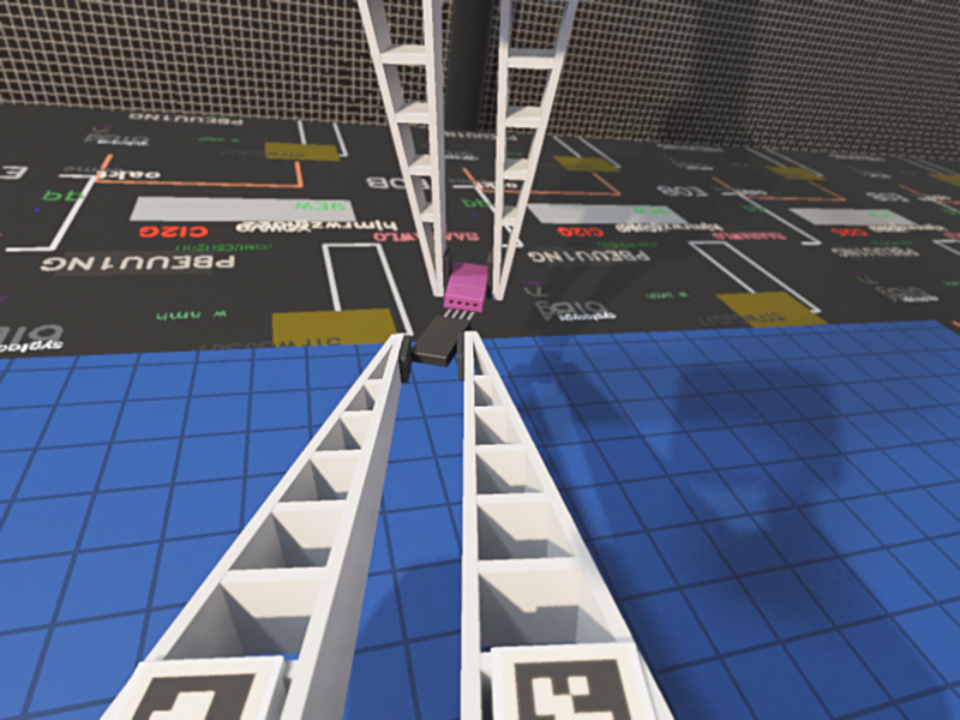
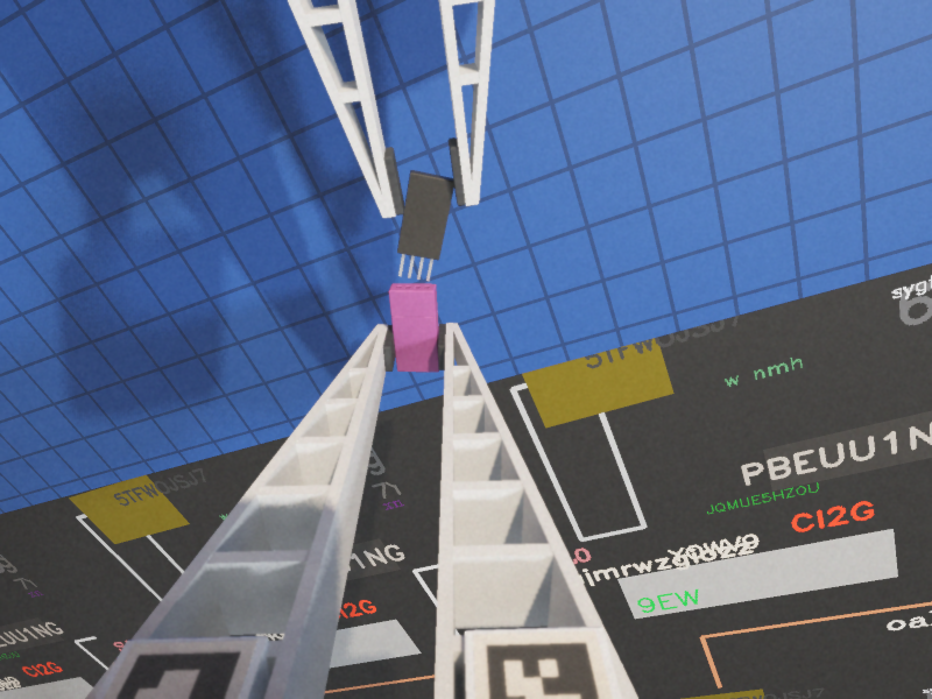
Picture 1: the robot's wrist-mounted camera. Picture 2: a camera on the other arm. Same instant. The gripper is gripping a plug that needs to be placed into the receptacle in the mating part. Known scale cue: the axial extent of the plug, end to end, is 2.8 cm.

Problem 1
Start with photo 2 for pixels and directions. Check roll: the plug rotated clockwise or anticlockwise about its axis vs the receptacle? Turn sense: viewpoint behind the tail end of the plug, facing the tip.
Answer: Anticlockwise
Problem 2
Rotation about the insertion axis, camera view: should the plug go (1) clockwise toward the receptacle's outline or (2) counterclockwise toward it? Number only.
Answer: 1
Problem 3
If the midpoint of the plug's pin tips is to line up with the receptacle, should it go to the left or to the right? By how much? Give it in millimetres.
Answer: Left, 0.5 mm
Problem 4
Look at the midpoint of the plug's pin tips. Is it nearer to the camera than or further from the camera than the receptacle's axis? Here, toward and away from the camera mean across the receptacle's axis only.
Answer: Further
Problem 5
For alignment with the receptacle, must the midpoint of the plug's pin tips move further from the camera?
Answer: No
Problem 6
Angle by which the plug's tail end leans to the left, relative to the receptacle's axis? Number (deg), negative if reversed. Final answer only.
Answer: -13.8
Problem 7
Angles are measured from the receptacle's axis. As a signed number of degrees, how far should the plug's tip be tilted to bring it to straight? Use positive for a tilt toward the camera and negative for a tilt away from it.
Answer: -2.0°
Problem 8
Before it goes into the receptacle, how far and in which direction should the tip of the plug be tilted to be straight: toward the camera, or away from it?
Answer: 2.0° away from the camera
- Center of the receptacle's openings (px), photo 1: (463, 303)
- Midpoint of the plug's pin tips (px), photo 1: (461, 311)
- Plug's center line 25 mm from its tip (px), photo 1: (431, 354)
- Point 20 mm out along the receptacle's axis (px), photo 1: (456, 335)
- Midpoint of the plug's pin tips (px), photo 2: (413, 278)
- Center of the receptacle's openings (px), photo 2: (412, 286)
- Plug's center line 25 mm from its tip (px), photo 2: (430, 186)
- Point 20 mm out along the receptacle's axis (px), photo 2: (406, 215)
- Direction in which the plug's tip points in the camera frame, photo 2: [-0.21, 0.85, 0.48]
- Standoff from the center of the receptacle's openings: 1.8 mm
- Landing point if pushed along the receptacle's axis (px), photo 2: (414, 284)
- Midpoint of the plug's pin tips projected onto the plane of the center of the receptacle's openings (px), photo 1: (462, 308)
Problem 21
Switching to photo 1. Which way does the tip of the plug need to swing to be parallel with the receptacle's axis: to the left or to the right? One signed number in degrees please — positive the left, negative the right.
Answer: 12.7
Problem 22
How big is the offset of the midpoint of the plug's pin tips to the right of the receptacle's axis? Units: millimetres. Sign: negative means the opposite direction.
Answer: 0.0
